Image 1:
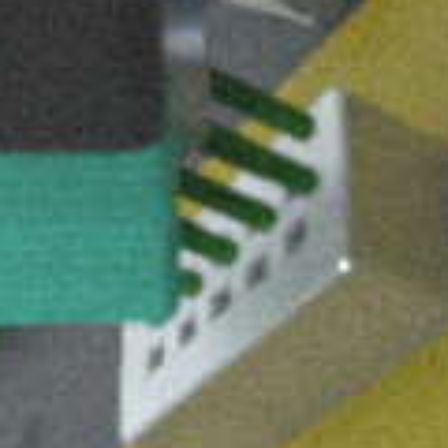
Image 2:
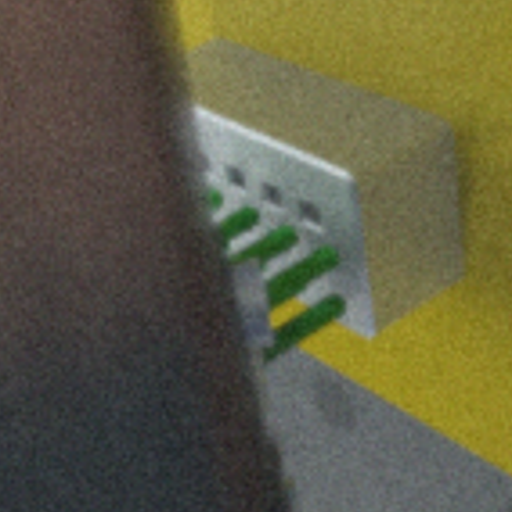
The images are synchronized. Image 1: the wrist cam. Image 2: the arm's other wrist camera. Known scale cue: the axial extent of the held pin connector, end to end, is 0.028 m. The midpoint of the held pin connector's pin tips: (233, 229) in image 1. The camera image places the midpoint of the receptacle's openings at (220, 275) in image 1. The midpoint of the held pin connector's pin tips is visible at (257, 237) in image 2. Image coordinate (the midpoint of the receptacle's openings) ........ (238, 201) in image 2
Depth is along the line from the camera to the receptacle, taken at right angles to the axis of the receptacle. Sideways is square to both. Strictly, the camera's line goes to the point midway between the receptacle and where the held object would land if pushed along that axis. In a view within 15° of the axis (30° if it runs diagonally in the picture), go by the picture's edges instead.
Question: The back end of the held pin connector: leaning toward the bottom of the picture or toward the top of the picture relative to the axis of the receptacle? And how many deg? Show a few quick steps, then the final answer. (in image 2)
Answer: Leading end at (257, 237)
10 mm back along its center line: (172, 286)
If it were straight, that would be at (172, 286)
The difference has a component of 0.0 px toward the top of the picture
At about 11.39 px/mm, that's 0.0 / 11.39 = 0.0 mm
Its back end leans asin(0.0 / 10) = 0° that way
Final answer: 0°
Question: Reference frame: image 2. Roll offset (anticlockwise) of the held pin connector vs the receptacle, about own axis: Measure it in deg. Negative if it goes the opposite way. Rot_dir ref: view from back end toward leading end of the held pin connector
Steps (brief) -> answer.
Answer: Across its leading end, its midline runs from (252, 207) to (262, 266)
Matched to the receptacle, that would run from (252, 207) to (262, 266)
So it's rolled about 0°
Final answer: 0
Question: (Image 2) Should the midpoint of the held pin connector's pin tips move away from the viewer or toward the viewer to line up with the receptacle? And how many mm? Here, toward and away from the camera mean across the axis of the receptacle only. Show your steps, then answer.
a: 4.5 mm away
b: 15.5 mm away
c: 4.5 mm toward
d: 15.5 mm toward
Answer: Image 2: leading end at (257, 237), receptacle at (238, 201)
Image 1: leading end at (233, 229), receptacle at (220, 275)
Let g be the gap along the axis, d the offset away from image 2's camera, and s the offset downward in image 2
s ≈ 3.8 mm
In image 2 it looks 0.1 mm out along the axis: 0.87 g + 0.5 d - 0.01 s = 0.1
In image 1 it looks -3.7 mm across the axis (down is positive): 0.98 d + 0.18 s = -3.7
Solving: g = 2.7 mm, d = -4.5 mm
Final answer: a
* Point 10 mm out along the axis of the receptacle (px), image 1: (116, 233)
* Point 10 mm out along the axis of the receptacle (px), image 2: (156, 247)
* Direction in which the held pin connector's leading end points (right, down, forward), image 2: [0.82, -0.40, 0.41]
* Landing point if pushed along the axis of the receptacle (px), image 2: (280, 224)
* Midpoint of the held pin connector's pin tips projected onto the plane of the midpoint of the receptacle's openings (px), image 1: (261, 241)
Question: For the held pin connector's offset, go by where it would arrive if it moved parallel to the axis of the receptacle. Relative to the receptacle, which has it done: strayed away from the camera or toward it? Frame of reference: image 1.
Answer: toward
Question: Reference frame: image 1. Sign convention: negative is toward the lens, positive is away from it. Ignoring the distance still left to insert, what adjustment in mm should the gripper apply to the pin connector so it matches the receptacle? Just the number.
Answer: 4.4
